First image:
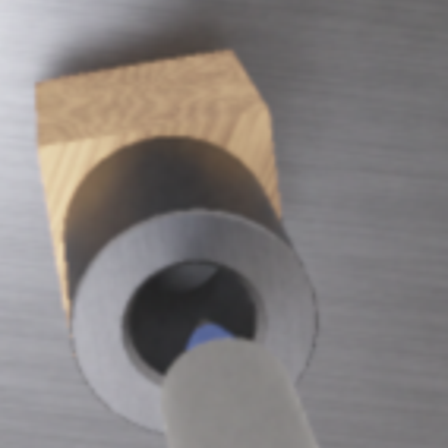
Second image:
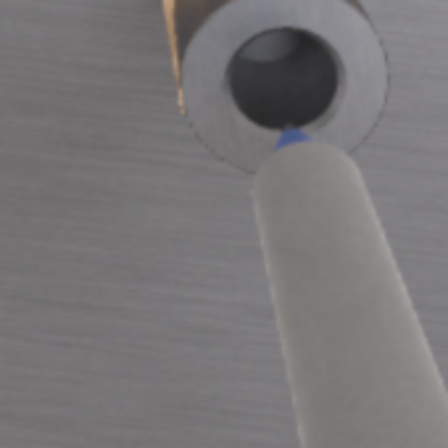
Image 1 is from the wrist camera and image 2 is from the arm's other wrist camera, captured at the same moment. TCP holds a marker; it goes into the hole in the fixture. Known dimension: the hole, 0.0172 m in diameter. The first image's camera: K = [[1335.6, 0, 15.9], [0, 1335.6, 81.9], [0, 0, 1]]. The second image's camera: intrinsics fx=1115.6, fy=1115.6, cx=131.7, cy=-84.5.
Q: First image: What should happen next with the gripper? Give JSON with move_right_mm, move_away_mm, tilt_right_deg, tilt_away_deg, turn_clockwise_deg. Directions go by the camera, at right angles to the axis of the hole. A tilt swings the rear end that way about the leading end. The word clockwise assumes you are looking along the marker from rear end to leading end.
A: {"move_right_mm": -1.4, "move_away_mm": 3.7, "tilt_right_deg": 0, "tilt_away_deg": 0, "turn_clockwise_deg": 0}
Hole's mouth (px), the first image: (194, 327)
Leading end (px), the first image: (204, 324)
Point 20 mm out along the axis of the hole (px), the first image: (215, 404)
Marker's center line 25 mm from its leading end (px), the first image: (235, 428)
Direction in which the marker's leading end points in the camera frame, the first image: [0.00, -0.27, 0.96]
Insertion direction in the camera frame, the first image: [0.00, -0.27, 0.96]
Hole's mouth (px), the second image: (284, 84)
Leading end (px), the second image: (288, 128)
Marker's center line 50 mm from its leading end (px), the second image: (351, 339)
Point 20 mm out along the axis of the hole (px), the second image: (303, 144)
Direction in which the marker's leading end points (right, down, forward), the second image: [0.00, -0.27, 0.96]
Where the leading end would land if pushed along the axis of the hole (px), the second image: (282, 107)
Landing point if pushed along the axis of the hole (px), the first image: (196, 300)
